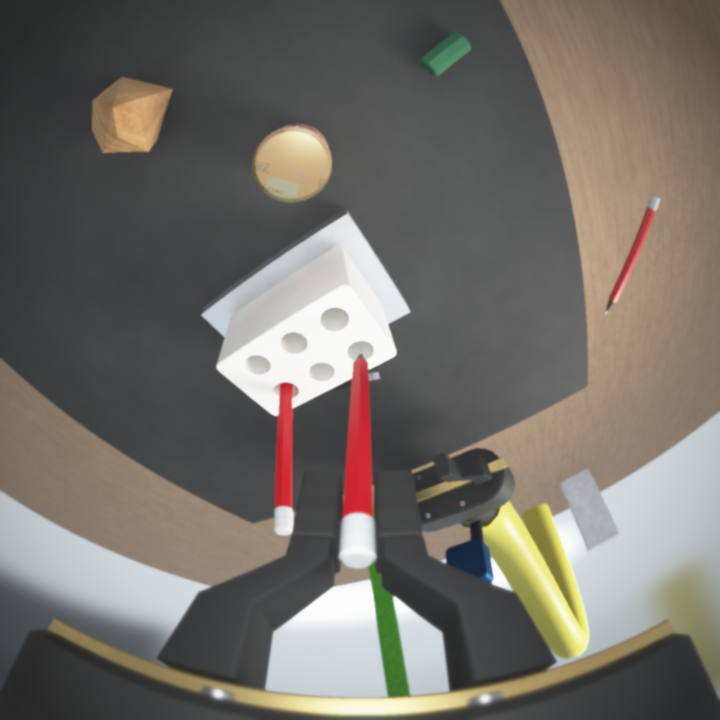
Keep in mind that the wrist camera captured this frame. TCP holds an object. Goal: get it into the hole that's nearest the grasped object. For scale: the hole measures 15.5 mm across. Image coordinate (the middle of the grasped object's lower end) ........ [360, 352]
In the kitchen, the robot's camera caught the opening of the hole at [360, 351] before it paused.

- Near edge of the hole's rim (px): [358, 341]

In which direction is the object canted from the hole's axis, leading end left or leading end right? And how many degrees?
Right, 4°

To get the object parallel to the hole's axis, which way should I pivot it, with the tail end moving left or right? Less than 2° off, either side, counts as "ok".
Right
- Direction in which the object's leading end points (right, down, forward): [0.01, -0.40, 0.92]
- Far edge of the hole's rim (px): [362, 361]
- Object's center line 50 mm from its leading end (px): [360, 399]

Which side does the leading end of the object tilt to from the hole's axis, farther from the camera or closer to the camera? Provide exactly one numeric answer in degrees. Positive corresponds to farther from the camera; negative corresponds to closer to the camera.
19

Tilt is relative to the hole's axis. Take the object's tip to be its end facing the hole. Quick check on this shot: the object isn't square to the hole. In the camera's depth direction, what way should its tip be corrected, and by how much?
Toward the camera, 19°

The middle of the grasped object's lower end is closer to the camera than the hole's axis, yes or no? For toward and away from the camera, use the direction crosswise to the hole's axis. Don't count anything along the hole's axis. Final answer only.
Yes

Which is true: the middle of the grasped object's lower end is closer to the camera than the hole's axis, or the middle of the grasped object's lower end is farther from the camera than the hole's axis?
Closer
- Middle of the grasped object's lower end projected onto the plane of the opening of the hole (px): [359, 344]
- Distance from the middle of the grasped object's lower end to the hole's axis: 6 mm
